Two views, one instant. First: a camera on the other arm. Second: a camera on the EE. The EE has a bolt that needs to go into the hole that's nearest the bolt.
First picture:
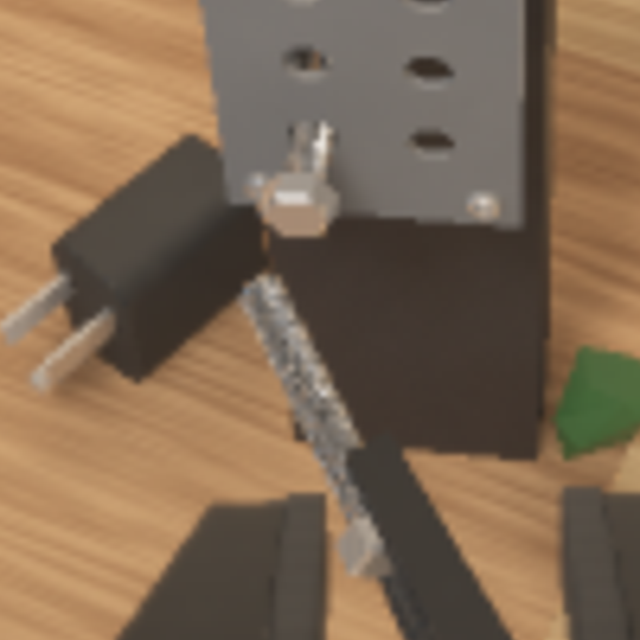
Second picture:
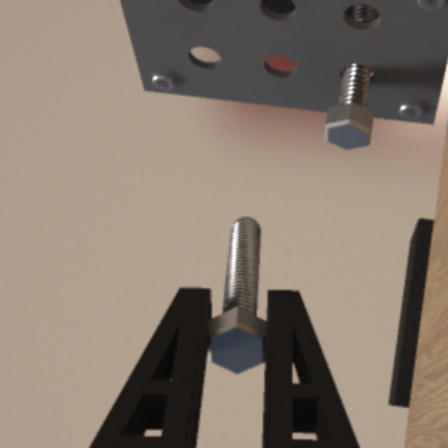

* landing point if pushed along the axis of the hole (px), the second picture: (277, 64)
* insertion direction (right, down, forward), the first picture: [0.12, -0.69, 0.71]

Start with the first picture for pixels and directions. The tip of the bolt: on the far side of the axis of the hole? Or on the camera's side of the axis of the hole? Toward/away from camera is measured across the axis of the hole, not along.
camera's side
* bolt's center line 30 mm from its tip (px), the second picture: (239, 317)
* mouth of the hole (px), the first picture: (305, 64)
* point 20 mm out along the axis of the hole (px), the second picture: (265, 148)
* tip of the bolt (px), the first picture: (260, 288)
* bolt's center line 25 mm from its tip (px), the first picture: (341, 455)

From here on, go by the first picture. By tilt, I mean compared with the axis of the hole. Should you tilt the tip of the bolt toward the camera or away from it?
away

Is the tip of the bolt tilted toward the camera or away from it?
toward
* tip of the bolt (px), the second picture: (246, 229)

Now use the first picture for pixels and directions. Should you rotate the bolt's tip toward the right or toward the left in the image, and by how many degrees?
Toward the right, 33.9°

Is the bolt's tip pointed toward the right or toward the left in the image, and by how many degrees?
Toward the left, 33.9°
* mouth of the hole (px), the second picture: (280, 66)
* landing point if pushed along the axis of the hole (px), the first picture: (308, 61)
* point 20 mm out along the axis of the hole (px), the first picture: (281, 176)
